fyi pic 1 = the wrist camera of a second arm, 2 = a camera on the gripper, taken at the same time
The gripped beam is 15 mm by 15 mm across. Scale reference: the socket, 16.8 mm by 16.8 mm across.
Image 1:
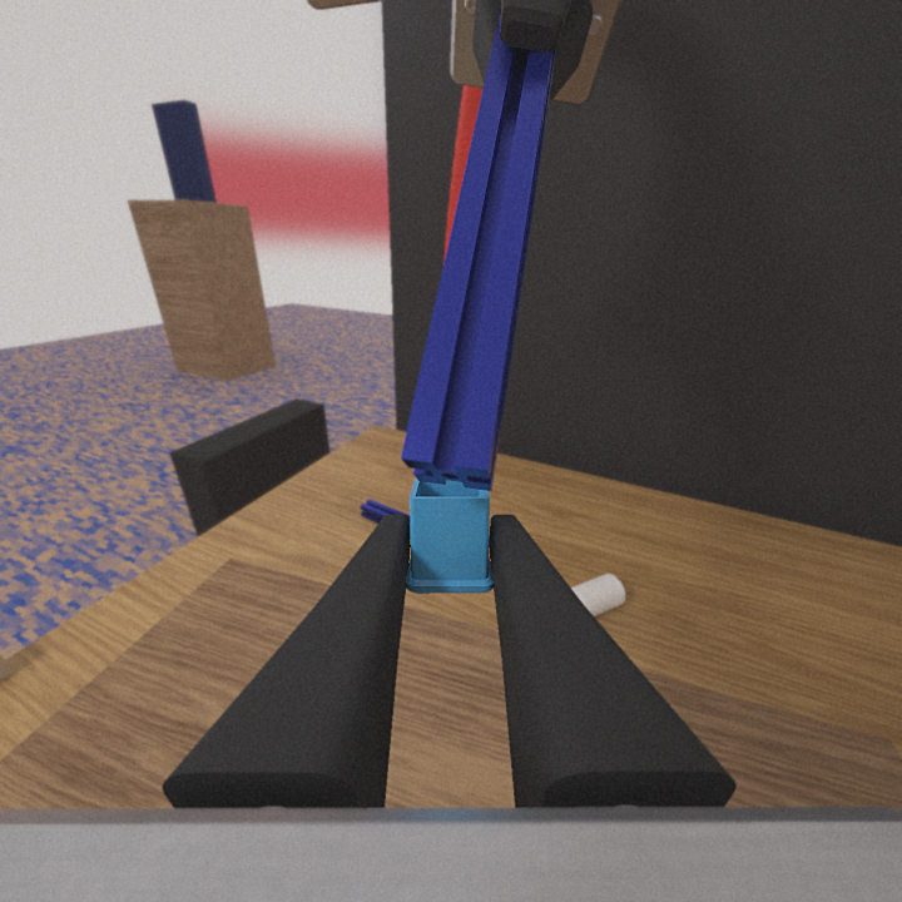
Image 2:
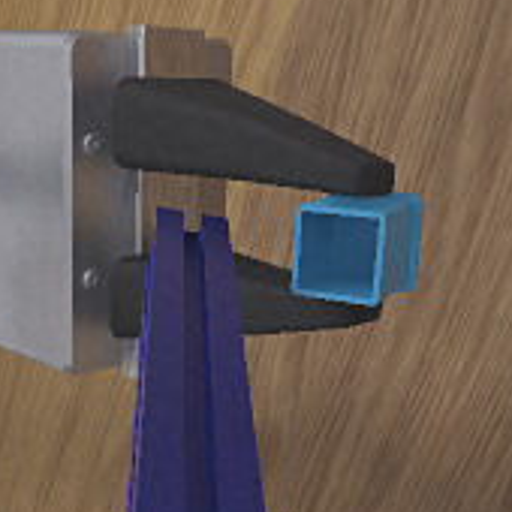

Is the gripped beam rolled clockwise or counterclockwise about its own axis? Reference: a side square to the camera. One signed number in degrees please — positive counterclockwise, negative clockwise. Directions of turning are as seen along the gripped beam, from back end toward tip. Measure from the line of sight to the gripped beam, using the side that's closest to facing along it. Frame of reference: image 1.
-11

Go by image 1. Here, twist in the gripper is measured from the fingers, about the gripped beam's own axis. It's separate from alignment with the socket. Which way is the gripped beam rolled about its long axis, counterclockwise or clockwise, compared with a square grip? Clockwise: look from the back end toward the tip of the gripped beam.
clockwise

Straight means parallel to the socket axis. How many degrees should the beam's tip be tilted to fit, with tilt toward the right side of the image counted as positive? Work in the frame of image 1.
10°

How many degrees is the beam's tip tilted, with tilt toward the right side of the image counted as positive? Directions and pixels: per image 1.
-10°

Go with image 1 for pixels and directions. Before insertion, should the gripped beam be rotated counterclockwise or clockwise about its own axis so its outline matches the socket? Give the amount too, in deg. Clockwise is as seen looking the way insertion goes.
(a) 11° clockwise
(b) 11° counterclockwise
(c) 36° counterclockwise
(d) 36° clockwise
b

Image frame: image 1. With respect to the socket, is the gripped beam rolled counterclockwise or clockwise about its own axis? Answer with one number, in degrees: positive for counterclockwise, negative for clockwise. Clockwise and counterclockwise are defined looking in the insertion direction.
-11

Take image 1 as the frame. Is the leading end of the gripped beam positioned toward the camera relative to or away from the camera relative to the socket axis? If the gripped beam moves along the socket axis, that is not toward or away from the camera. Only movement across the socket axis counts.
toward

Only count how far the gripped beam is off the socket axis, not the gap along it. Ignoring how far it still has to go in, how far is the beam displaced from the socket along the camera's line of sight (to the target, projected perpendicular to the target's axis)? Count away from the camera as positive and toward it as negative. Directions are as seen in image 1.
-29.8 mm

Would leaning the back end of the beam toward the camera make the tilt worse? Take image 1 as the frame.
No

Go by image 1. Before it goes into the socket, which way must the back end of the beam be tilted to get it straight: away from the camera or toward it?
The back end must be tilted 29° toward the camera.
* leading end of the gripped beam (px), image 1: (449, 476)
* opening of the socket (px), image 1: (449, 487)
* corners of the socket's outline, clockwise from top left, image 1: (420, 478), (479, 478), (484, 496), (415, 496)
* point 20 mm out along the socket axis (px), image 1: (449, 410)
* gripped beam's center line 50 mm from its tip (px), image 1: (488, 260)
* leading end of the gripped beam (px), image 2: (186, 245)
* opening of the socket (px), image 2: (336, 254)
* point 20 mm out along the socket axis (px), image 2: (300, 270)
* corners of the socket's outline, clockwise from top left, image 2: (302, 210), (379, 218), (372, 299), (296, 288)
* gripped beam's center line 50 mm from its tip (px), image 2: (187, 351)
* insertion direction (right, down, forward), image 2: [0.48, -0.25, 0.84]
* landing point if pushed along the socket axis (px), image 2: (209, 238)
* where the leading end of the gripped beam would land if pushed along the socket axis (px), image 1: (449, 531)
